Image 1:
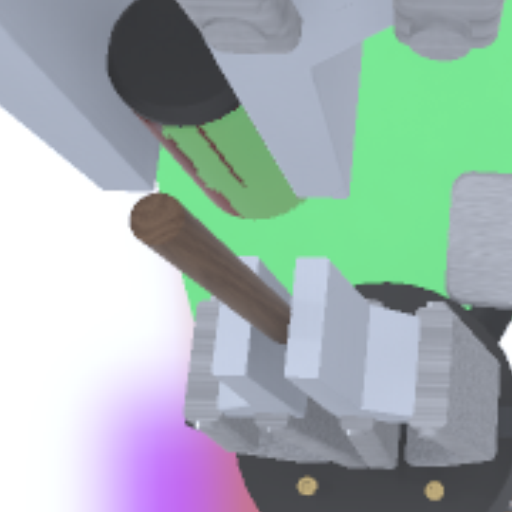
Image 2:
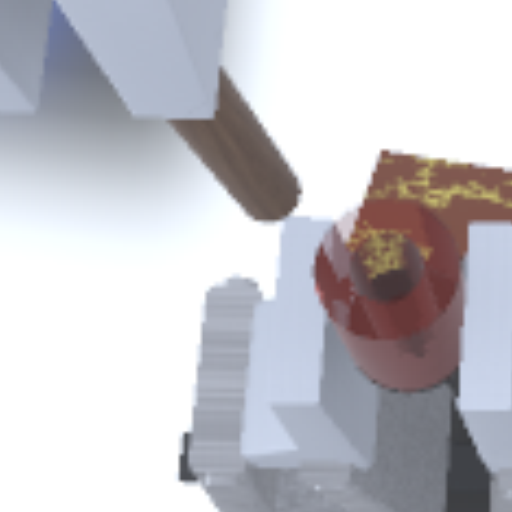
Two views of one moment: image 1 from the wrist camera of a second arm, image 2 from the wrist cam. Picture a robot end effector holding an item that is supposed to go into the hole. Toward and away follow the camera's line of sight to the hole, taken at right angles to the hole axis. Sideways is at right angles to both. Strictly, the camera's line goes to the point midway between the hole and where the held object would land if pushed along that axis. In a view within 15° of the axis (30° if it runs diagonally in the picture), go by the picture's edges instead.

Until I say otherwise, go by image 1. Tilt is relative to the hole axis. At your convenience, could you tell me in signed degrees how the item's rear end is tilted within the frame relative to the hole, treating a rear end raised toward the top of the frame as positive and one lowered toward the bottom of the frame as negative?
+3°

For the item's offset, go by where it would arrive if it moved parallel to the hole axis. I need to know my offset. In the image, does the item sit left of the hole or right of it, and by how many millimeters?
Left of it, 13.1 mm

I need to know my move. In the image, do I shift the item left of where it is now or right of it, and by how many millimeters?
Right of it, 13.1 mm

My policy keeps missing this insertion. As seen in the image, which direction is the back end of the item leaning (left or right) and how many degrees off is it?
Left, 2 degrees

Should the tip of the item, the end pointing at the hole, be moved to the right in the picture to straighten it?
No

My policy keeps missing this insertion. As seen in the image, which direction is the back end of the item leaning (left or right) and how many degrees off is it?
Left, 2 degrees

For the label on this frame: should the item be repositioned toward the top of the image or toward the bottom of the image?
Top
